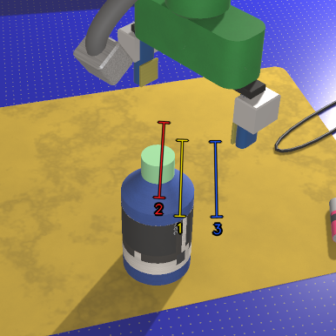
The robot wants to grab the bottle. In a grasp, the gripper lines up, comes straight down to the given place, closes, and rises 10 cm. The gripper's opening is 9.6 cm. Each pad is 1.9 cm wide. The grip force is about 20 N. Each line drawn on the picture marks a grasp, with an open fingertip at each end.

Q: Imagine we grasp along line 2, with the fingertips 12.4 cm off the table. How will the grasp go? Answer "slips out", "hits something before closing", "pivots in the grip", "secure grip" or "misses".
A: secure grip
